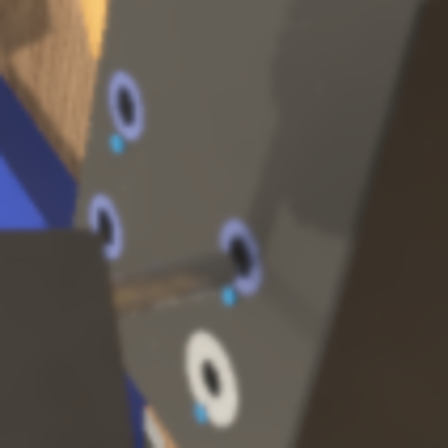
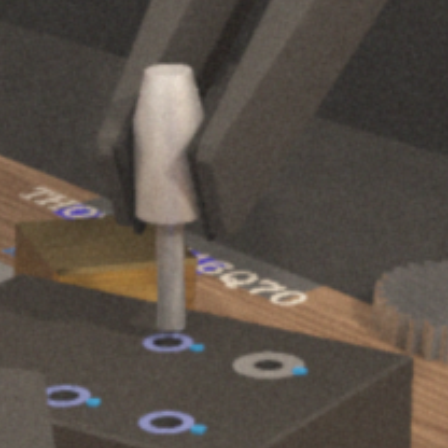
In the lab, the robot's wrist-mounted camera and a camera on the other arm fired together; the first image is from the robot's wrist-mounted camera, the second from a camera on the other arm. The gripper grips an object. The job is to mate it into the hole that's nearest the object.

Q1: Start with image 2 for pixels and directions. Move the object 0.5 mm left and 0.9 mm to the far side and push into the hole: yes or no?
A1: No. That move goes the wrong way. Move the object 0.5 mm left and 0.9 mm to the near side. Then guide it straight in.
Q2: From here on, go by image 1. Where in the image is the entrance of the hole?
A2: [240, 257]
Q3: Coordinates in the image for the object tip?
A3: [231, 267]
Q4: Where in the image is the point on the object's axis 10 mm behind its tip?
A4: [137, 291]
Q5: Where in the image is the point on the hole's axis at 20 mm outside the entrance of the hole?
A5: [54, 304]
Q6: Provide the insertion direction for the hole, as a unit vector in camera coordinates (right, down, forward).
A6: [0.91, -0.22, 0.35]
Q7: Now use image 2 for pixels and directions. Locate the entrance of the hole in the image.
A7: [168, 342]
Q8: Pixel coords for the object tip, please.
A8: [171, 329]
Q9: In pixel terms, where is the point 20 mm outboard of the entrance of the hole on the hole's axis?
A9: [165, 211]
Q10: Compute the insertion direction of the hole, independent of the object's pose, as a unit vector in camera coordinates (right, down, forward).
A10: [0.06, 0.93, 0.36]
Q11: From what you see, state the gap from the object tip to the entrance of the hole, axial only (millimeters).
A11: 1.6
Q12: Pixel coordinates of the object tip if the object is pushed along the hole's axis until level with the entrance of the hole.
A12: [171, 340]
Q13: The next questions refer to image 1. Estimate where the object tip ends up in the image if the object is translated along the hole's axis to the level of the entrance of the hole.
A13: [246, 263]
